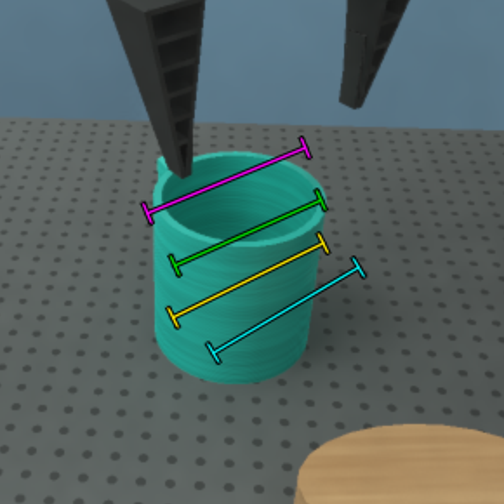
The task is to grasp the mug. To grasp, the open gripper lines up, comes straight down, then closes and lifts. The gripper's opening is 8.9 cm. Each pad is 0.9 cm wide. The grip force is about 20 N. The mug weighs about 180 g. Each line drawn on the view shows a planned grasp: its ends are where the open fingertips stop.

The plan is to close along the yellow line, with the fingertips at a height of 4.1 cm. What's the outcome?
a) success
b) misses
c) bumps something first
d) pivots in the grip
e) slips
a
